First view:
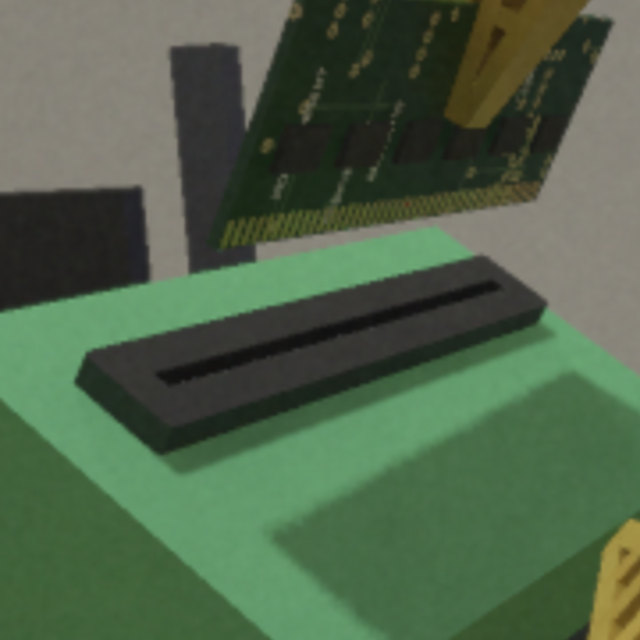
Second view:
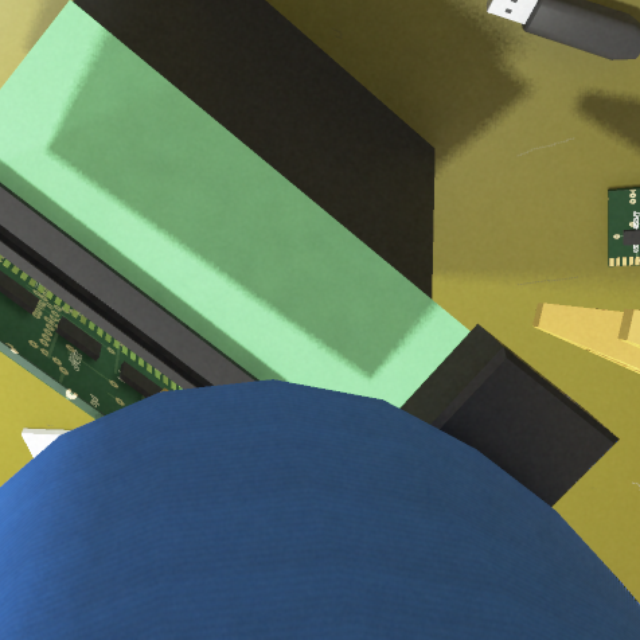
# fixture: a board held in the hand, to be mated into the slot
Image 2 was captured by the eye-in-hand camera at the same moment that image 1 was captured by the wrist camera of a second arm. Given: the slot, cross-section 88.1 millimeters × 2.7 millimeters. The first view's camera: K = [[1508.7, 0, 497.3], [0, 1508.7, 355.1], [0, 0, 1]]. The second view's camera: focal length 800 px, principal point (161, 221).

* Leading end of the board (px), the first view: (400, 219)
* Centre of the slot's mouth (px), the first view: (359, 323)
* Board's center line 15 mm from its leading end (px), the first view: (439, 122)
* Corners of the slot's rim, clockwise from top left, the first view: (160, 371), (491, 279), (502, 288), (175, 383)
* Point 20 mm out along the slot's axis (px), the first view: (416, 210)
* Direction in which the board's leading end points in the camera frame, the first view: [-0.38, 0.86, 0.34]
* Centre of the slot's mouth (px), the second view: (146, 341)
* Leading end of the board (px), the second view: (169, 382)
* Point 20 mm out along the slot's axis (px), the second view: (153, 373)
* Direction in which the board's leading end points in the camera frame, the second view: [0.00, -0.22, 0.98]
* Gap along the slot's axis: 19.0 mm
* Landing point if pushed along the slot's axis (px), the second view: (160, 351)
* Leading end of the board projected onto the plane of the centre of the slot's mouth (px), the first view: (345, 328)
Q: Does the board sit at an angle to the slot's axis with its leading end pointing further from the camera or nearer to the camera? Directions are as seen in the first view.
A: Nearer
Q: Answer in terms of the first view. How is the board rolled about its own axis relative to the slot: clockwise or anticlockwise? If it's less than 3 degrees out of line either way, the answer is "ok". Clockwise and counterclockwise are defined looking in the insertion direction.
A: ok
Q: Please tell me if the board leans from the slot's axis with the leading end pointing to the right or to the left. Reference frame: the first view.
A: Right
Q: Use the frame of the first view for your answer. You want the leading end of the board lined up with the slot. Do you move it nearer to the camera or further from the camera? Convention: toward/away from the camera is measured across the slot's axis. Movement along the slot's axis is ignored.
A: Further
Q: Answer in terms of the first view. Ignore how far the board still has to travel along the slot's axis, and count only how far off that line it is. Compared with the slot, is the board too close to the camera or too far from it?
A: Too close
